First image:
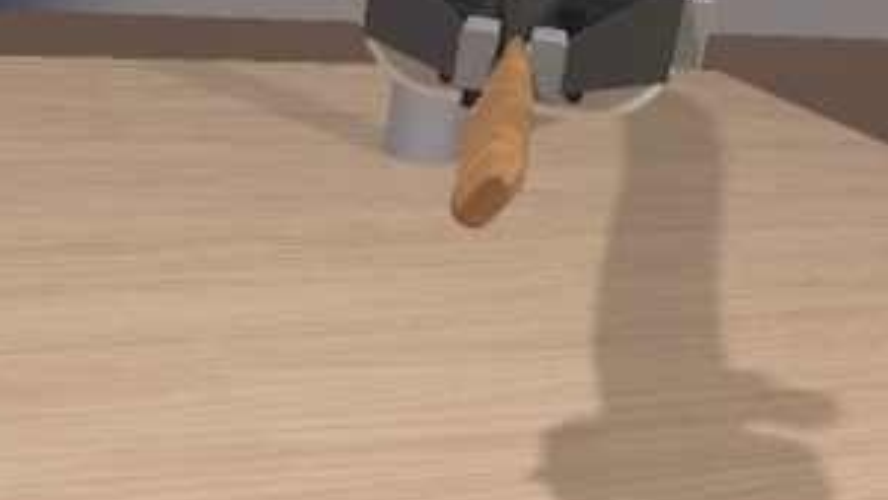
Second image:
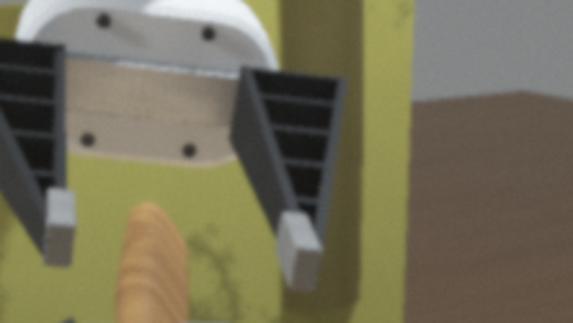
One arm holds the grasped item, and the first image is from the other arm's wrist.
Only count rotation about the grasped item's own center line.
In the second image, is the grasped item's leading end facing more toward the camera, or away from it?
Away
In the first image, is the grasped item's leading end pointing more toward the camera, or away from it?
Toward
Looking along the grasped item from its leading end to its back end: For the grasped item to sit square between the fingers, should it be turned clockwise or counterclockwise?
Counterclockwise
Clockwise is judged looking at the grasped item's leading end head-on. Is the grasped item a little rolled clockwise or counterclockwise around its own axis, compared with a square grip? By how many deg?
32° clockwise
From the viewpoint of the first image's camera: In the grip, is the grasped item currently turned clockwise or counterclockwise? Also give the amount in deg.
32° clockwise
